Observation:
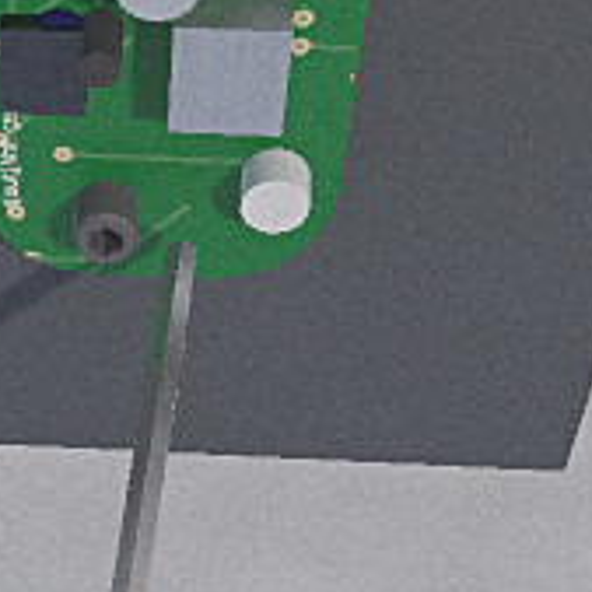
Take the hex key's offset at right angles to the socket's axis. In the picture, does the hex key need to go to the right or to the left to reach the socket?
It needs to go to the left.
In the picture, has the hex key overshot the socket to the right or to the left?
It has overshot to the right.
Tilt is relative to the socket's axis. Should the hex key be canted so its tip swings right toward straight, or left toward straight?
Left
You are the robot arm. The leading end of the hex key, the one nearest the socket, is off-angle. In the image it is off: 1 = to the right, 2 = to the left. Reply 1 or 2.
1
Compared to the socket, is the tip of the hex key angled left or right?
Right.
